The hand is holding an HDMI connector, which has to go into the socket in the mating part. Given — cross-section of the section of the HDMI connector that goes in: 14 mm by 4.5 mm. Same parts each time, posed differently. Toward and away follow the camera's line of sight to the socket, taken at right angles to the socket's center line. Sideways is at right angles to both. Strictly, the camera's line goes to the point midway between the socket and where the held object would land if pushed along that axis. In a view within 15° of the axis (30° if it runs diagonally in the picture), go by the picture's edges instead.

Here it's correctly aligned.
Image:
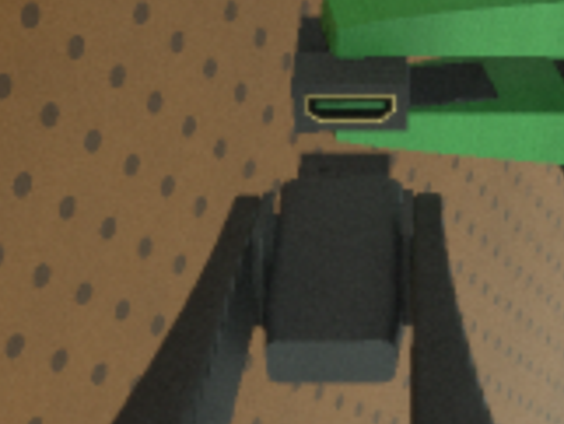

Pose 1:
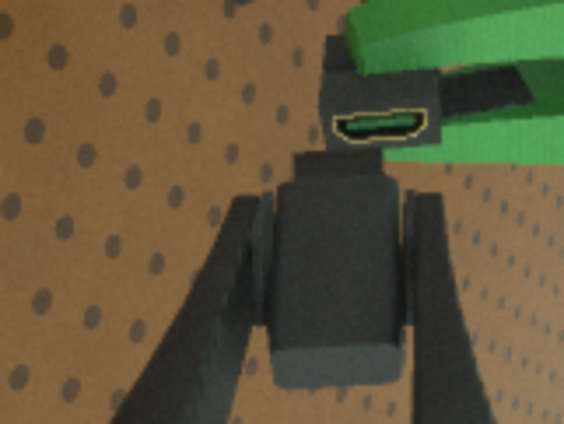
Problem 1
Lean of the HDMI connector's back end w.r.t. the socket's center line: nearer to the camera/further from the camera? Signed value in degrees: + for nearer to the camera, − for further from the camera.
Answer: -2
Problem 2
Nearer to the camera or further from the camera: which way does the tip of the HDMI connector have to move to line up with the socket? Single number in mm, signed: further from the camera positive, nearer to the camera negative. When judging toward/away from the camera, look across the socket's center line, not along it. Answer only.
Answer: -0.8
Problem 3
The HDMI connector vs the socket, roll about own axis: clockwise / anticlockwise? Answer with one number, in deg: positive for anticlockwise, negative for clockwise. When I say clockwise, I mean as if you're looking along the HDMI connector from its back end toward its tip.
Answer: -4
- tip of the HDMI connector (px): (339, 159)

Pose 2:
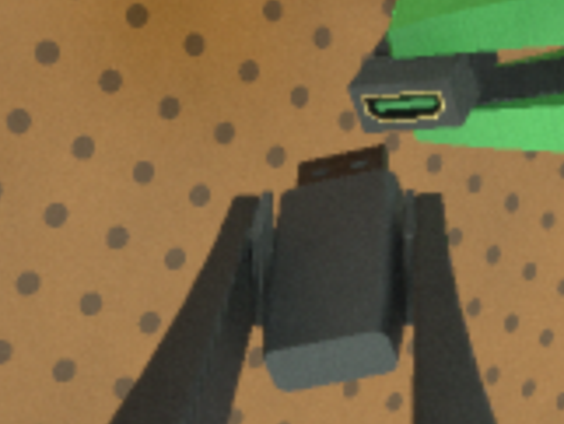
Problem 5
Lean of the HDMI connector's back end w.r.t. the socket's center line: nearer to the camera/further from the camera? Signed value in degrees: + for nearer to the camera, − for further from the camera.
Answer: 10
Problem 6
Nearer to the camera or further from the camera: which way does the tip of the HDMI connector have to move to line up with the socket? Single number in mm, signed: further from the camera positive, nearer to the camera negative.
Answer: 2.6
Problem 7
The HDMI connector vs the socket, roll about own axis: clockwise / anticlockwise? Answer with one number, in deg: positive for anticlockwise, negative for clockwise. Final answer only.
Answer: -2
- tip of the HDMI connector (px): (345, 162)

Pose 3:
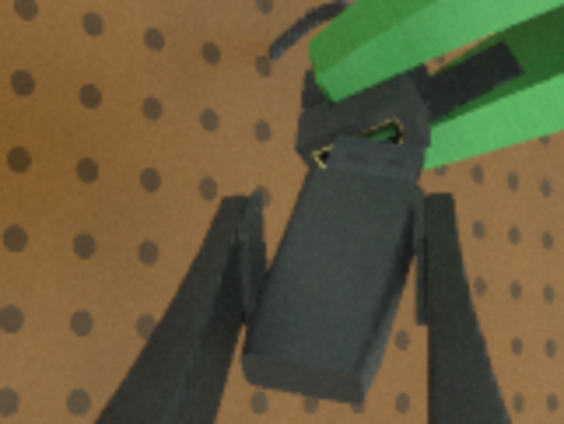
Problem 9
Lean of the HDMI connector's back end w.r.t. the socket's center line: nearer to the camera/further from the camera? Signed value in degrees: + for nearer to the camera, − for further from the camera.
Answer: -11
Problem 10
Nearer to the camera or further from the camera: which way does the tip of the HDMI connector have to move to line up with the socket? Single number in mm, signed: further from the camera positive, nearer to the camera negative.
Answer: 1.4
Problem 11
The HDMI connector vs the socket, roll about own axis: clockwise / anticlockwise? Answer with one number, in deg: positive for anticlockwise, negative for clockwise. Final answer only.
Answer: -27
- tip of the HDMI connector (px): (382, 150)

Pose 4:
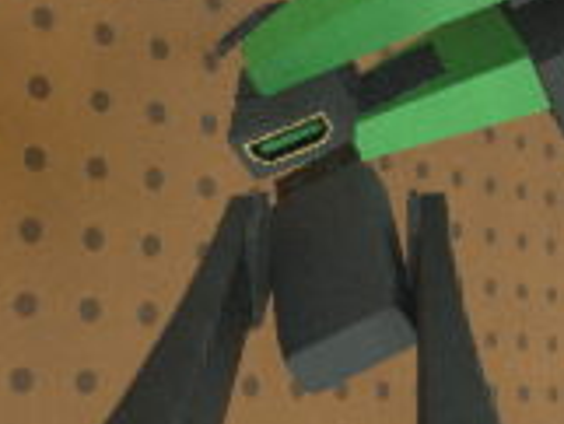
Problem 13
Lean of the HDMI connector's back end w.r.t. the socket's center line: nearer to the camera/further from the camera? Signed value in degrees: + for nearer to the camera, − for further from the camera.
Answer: 5
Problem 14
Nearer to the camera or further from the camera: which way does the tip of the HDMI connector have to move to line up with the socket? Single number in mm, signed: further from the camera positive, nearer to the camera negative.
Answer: 3.6
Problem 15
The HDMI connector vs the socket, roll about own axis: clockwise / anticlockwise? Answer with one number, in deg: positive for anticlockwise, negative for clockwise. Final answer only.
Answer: 0
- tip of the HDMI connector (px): (319, 169)
